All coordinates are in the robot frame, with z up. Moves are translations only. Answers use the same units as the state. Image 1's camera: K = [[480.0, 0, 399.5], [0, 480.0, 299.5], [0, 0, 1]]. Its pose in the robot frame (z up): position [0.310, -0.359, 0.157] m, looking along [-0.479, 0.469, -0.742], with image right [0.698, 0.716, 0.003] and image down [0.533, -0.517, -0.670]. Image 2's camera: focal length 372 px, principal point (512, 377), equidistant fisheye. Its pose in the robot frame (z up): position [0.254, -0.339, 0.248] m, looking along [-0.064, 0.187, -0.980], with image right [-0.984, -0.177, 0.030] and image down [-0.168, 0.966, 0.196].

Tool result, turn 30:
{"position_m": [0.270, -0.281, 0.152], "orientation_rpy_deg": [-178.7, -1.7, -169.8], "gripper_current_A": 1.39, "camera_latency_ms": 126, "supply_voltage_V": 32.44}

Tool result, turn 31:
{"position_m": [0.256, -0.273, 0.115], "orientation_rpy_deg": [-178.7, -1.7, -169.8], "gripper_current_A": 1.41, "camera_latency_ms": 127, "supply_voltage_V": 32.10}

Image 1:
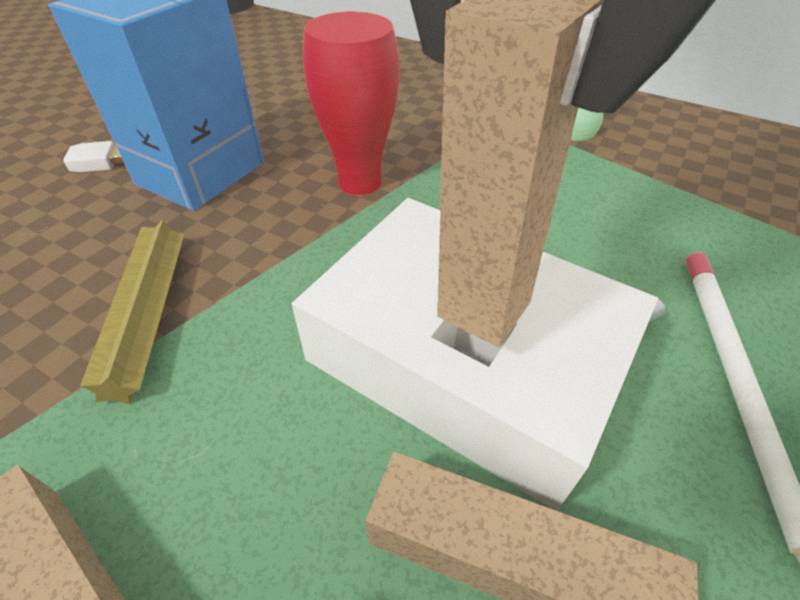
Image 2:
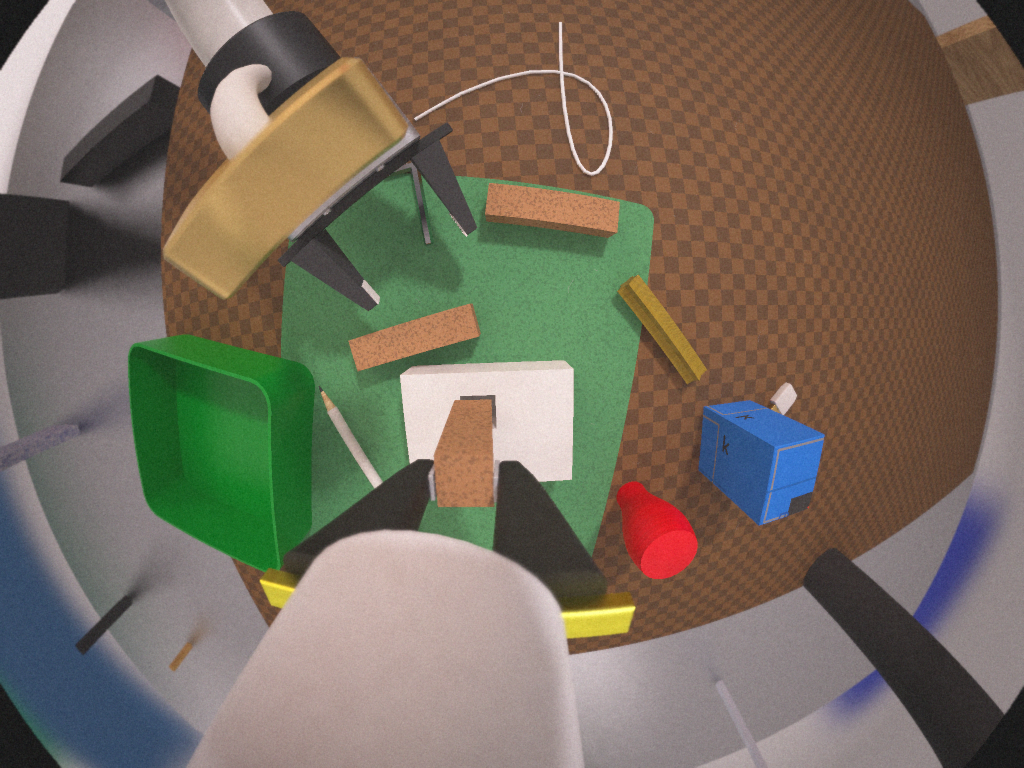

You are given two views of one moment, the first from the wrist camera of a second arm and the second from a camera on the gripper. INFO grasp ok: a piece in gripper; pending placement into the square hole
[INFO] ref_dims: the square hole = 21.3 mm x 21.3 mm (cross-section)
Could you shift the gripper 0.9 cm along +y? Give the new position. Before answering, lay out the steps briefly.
Now at [0.256, -0.273, 0.115]
Move by [0.000, 0.009, 0.000]
x: 0.256 + 0.000 = 0.256
y: -0.273 + 0.009 = -0.264
z: 0.115 + 0.000 = 0.115
=> [0.256, -0.264, 0.115]

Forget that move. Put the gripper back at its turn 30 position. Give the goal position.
[0.270, -0.281, 0.152]
